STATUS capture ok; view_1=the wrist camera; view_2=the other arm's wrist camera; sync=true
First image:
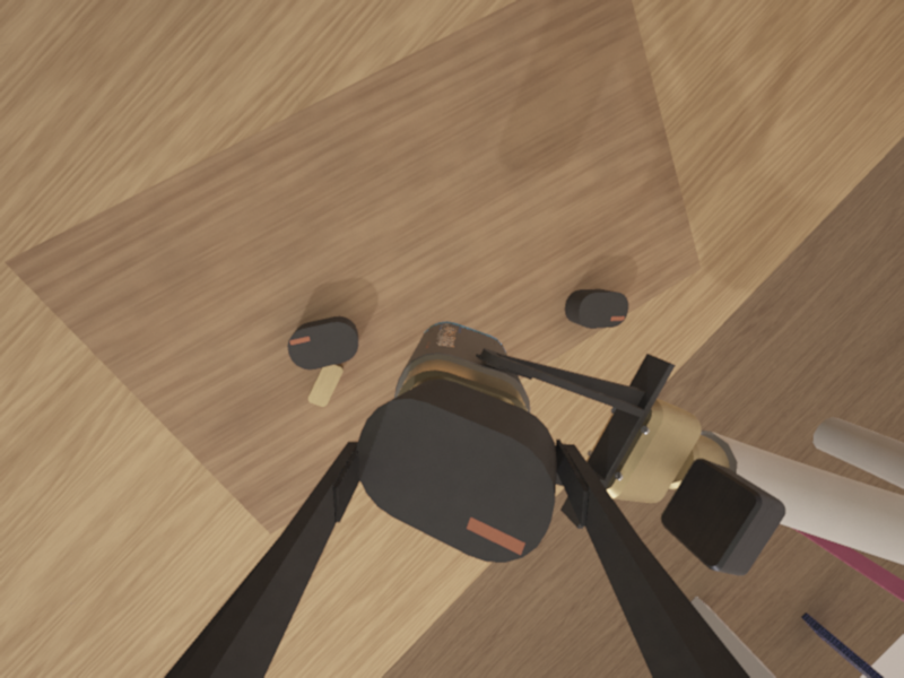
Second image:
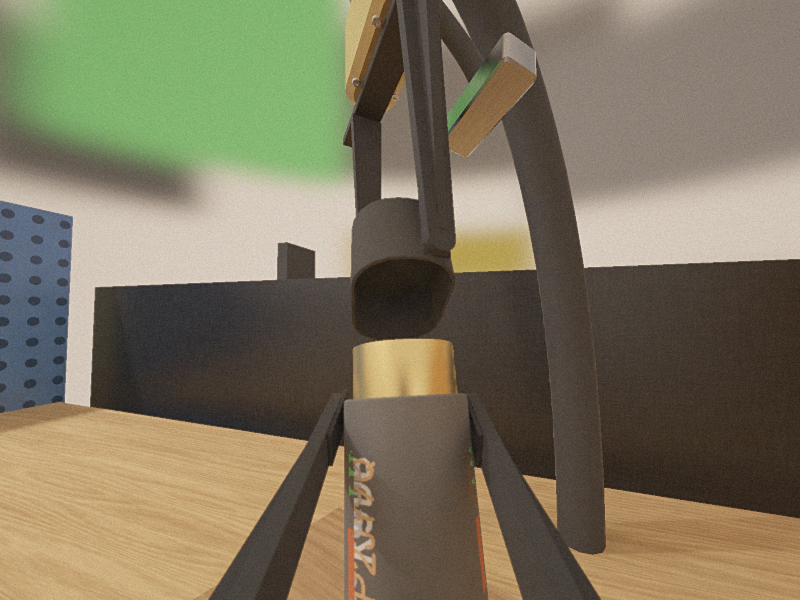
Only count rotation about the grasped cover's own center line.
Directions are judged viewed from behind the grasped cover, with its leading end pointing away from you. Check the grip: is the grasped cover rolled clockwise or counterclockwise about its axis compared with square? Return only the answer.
clockwise
